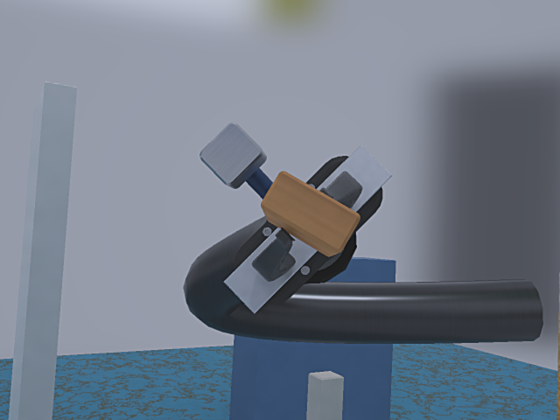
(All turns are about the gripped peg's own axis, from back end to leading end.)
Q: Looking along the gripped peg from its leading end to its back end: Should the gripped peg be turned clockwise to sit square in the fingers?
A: Yes
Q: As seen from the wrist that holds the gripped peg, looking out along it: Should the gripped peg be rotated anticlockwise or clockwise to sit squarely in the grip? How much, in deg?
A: 15 degrees anticlockwise
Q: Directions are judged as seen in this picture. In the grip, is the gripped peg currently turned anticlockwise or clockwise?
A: Anticlockwise
